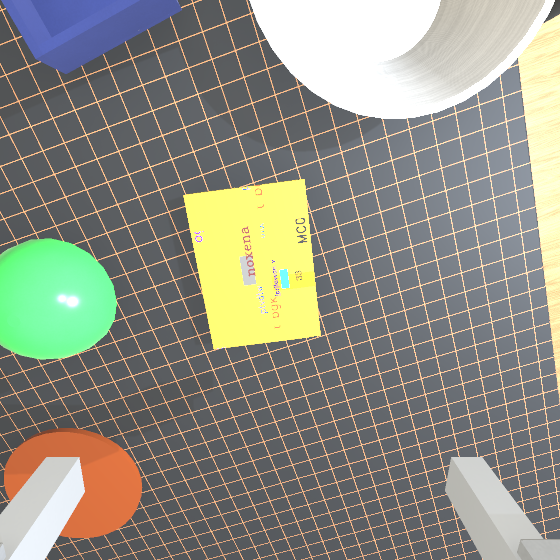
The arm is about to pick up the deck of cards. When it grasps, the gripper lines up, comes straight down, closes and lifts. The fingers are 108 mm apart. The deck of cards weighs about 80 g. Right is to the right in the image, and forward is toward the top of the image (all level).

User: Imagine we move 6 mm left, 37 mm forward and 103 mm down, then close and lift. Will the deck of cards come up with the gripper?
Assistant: No.
